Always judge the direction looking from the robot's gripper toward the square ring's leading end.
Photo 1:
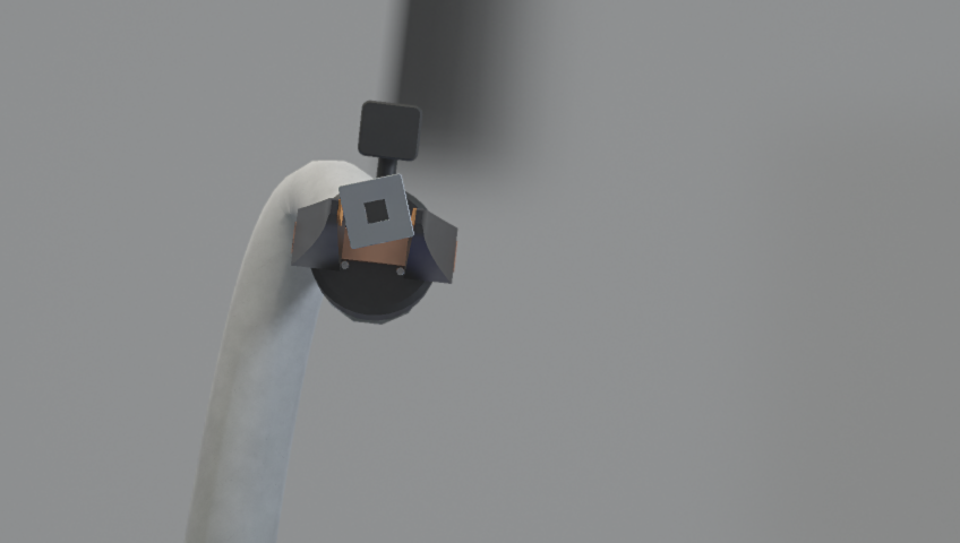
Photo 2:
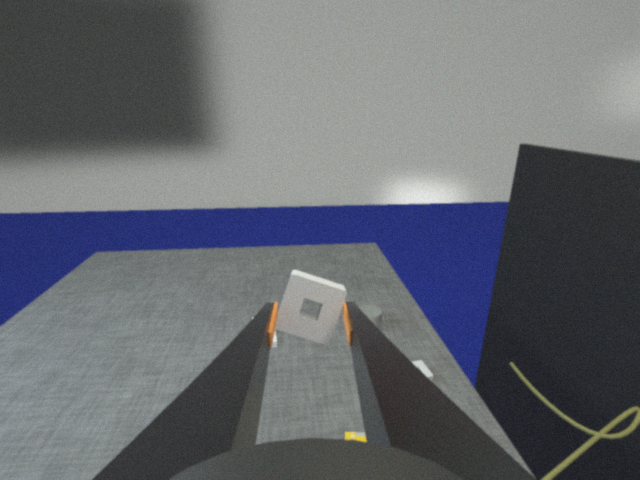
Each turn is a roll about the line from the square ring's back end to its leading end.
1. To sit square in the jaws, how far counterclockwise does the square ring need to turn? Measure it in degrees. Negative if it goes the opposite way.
18.8
